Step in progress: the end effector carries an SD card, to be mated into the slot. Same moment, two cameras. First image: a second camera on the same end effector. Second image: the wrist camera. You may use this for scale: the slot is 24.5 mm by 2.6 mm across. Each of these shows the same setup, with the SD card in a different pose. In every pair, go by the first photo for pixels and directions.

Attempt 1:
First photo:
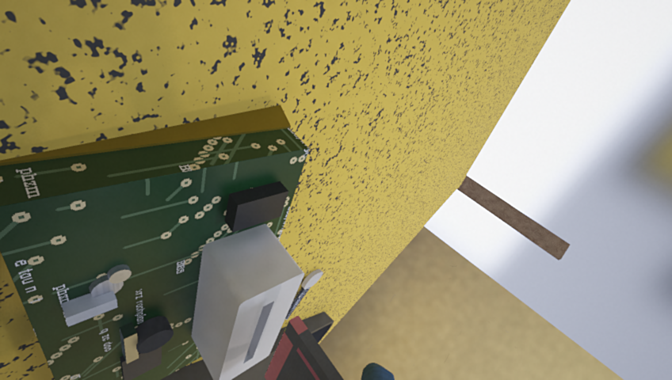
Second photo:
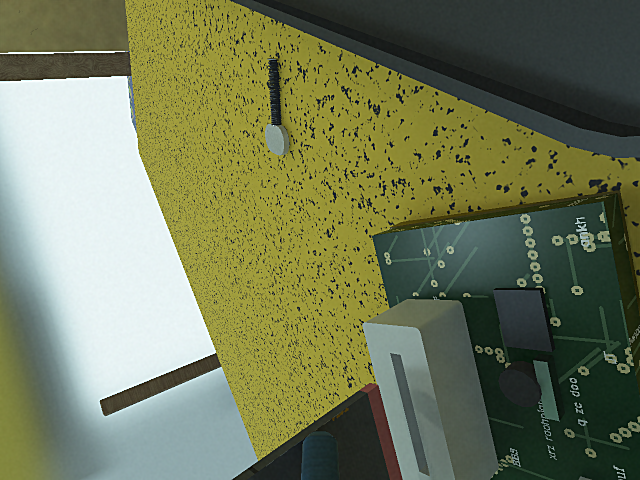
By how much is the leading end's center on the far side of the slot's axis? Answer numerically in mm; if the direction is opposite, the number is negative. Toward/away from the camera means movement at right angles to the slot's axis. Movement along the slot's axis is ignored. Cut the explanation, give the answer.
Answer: -2.4
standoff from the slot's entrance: 5.6 mm

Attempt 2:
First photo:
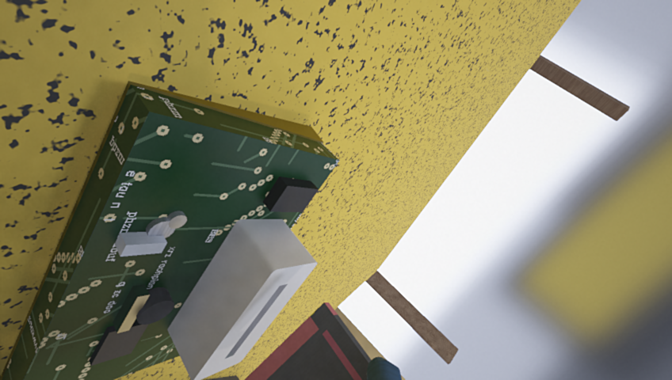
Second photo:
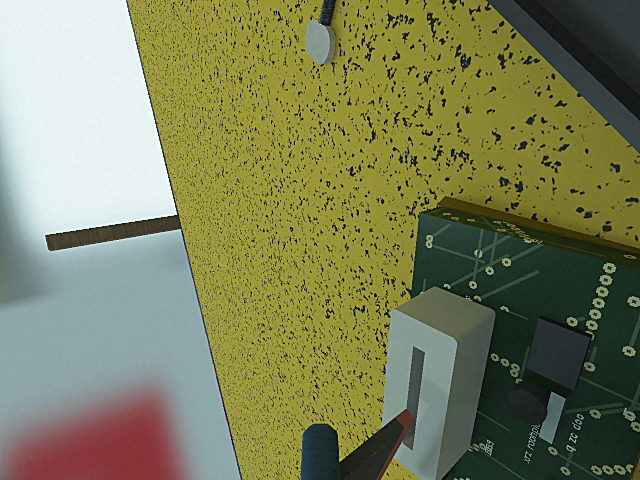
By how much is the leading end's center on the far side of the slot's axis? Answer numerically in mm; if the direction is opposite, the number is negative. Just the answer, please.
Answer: -4.9
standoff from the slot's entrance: 8.5 mm
